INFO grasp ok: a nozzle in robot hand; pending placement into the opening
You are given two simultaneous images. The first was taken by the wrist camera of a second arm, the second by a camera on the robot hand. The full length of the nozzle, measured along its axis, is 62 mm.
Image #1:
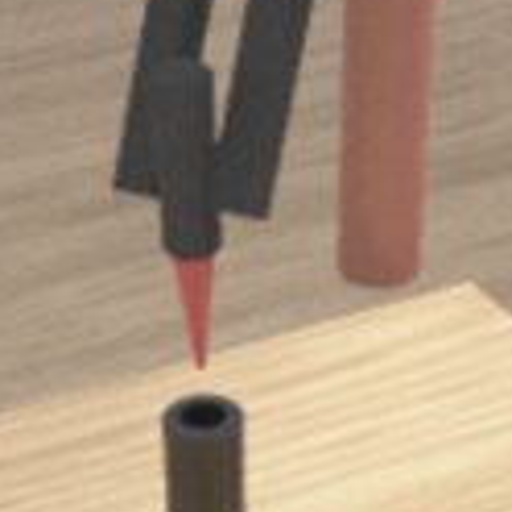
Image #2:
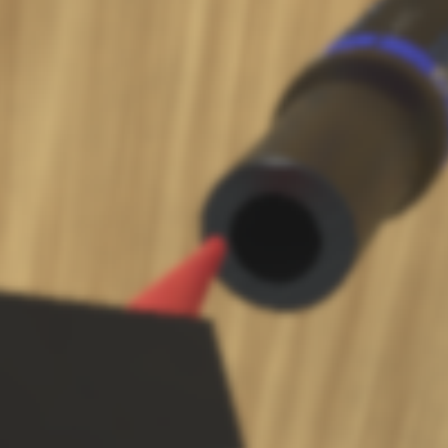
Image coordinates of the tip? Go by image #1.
x=200, y=368

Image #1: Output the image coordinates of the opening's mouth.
x=202, y=415

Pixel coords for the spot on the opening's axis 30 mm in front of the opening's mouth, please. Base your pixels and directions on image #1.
x=198, y=280

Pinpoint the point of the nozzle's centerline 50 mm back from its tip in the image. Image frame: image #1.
x=185, y=133

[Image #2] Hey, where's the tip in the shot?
x=216, y=246

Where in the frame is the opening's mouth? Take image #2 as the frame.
x=274, y=239

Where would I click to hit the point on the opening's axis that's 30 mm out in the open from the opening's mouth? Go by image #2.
x=171, y=363

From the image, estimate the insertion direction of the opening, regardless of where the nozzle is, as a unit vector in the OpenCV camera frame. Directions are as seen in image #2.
[0.42, -0.46, 0.78]

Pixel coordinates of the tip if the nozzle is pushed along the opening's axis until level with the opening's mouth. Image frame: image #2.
x=243, y=216

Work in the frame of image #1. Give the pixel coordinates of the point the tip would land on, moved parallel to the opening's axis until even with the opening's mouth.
x=202, y=404

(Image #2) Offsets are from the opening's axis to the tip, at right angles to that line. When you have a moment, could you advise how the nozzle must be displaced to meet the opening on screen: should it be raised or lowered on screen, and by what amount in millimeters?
Lowered, 1.8 mm

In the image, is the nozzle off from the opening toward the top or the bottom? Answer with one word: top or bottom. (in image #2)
top

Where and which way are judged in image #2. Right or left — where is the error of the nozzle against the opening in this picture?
Left

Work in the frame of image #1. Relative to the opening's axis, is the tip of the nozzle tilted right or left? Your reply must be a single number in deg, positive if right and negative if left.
+1.5
